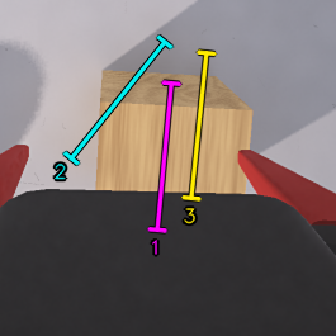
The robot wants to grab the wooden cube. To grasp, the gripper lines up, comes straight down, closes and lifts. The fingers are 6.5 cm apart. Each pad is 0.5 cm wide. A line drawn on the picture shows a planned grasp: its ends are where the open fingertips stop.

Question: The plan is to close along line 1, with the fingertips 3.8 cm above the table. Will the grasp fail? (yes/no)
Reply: no
